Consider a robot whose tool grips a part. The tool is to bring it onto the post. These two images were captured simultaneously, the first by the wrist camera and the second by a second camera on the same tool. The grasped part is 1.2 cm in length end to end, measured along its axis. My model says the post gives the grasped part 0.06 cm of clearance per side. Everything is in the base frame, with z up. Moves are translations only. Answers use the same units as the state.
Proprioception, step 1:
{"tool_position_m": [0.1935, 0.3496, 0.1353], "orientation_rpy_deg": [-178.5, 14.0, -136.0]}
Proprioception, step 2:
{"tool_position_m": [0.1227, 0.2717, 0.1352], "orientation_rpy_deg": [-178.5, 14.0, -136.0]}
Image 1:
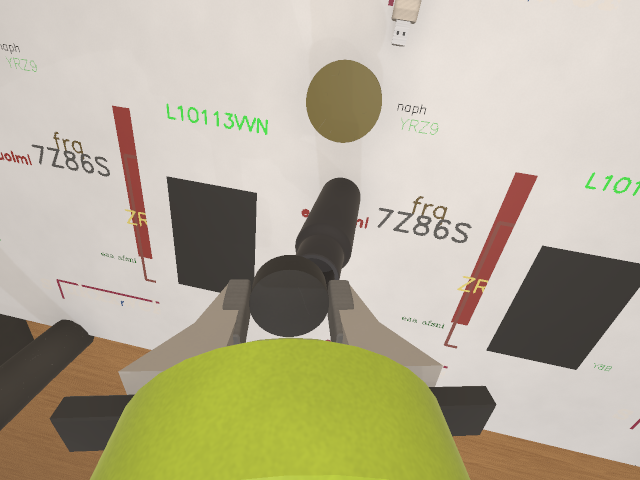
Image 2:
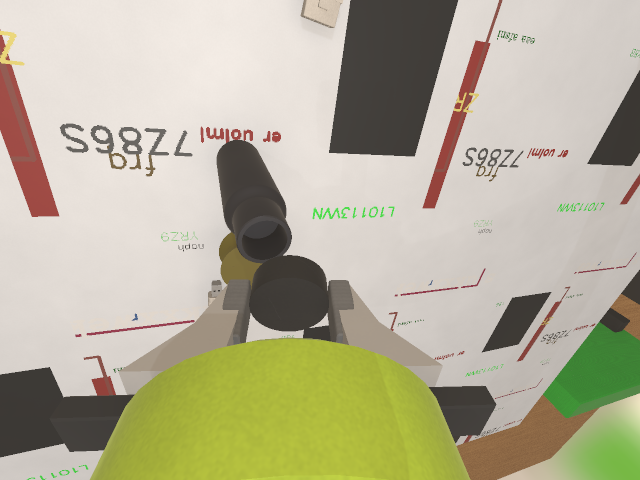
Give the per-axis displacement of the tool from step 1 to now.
[-0.0708, -0.0779, -0.0001]
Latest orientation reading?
[-178.5, 14.0, -136.0]
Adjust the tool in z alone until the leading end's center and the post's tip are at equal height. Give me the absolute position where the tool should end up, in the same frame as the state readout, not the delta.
[0.1227, 0.2717, 0.1145]
